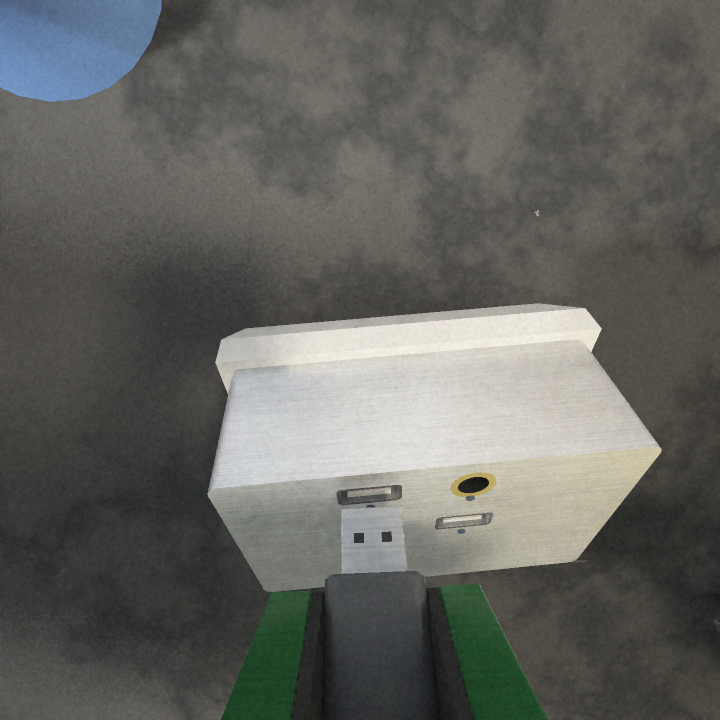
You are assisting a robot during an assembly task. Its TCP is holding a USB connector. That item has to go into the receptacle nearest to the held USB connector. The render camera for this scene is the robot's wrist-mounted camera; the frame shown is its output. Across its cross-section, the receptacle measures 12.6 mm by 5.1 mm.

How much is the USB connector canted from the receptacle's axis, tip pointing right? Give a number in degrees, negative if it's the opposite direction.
+3
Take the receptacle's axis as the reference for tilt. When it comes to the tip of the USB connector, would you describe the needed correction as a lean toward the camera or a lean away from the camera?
Away
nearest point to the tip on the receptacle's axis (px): (372, 517)
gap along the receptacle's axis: 5.2 mm
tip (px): (371, 510)
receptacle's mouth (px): (369, 495)
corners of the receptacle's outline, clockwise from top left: (339, 491), (398, 486), (398, 498), (341, 503)
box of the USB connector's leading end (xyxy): [341, 505, 401, 515]
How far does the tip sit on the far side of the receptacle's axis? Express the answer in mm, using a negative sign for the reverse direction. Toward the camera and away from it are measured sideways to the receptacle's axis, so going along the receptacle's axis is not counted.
-3.2
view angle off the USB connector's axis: 73°
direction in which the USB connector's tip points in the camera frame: [-0.03, -0.80, 0.61]
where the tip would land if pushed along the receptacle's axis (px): (369, 487)
